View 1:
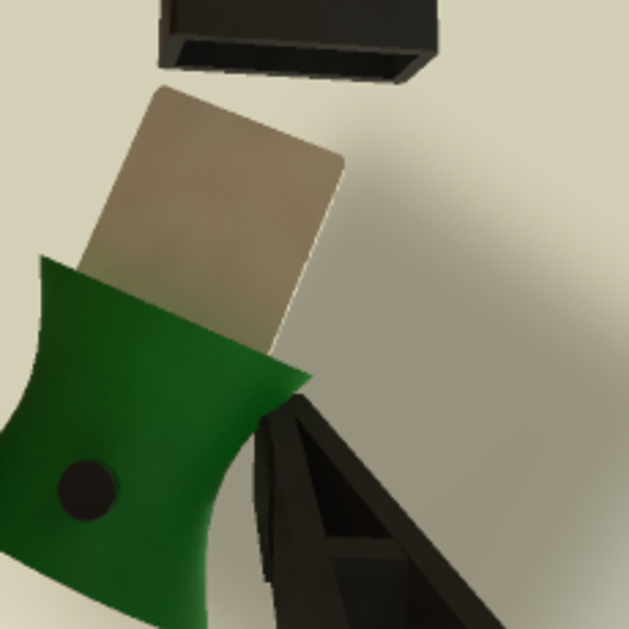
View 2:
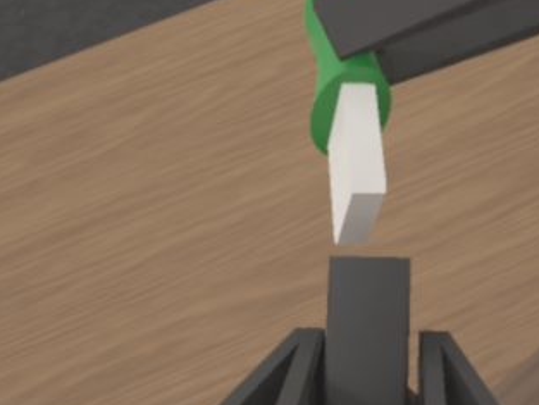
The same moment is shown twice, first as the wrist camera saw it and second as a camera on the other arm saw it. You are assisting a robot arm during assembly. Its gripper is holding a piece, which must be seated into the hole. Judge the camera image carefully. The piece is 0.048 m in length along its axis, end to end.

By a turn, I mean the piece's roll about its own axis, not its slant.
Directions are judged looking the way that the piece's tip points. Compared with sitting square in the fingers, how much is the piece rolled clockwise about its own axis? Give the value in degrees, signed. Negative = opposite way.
-8
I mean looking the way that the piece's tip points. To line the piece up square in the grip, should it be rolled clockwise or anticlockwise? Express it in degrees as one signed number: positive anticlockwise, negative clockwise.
-8
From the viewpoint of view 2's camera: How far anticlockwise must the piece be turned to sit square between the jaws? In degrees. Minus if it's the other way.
8
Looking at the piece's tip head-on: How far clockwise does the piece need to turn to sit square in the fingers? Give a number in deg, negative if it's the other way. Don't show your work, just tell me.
-8
